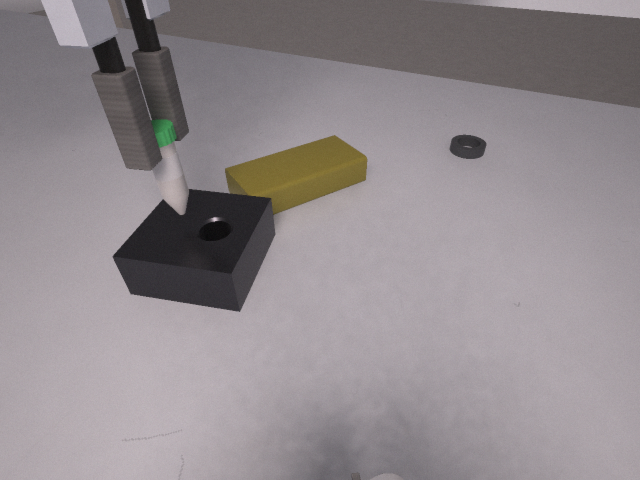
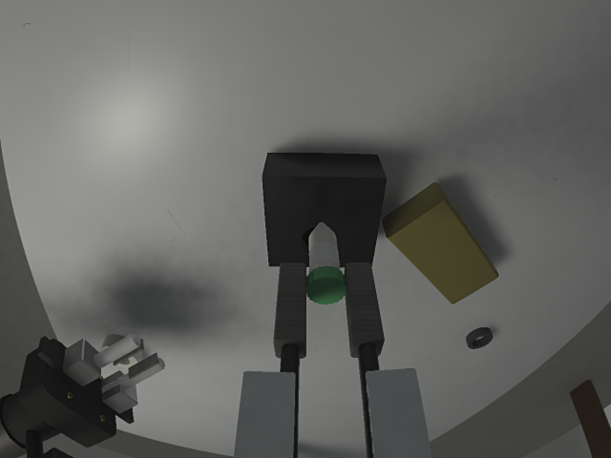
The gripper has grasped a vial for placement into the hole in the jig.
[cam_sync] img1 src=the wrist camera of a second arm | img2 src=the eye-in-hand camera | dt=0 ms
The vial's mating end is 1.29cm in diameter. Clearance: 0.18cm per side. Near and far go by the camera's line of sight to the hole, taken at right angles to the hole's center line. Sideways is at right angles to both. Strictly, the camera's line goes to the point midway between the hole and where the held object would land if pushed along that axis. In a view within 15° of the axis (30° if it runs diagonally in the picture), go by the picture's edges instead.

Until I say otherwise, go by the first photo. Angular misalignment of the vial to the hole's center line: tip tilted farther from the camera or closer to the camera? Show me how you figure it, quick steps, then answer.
Tip at (182, 213)
30 mm back along its center line: (164, 159)
If it were straight, that would be at (166, 160)
The difference has a component of 1.0 px farther from the camera
At about 1.03 px/mm, that's 1.0 / 1.03 = 1.0 mm
Its rear end leans asin(1.0 / 30) = 2° that way, so its tip points closer to the camera
So: closer
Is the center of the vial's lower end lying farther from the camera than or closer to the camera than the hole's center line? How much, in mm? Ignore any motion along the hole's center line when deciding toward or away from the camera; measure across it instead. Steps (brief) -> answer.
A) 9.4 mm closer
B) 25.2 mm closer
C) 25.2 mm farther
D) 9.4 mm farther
The first photo: tip at (182, 213), hole at (214, 228)
The second photo: tip at (321, 224), hole at (319, 240)
Let g be the gap along the axis, d the offset away from the first photo's camera, and s the offset to the right in the first photo
s ≈ -13.3 mm
In the first photo it looks 11.3 mm out along the axis: 0.8 g + 0.61 d + 0.02 s = 11.3
In the second photo it looks -7.8 mm out along the axis: 0.64 g - 0.39 d + 0.66 s = -7.8
Solving: g = 7.3 mm, d = 9.4 mm
So: D
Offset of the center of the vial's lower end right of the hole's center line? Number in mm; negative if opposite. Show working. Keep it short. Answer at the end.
Tip at (182, 213), hole at (214, 228)
Gap along the axis ≈ 7.4 mm
Pushed straight in, it lands at (185, 224)
Its miss has a component of 27.0 px left
Scale that way ≈ 2.03 px/mm
Offset = 27.0 / 2.03 = 13.3 mm
So: -13.3
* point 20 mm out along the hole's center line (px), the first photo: (206, 196)
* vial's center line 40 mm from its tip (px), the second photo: (325, 281)
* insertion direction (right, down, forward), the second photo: [0.01, -0.61, 0.79]
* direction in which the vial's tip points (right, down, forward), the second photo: [-0.01, -0.58, 0.81]
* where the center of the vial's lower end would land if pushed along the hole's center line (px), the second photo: (321, 216)
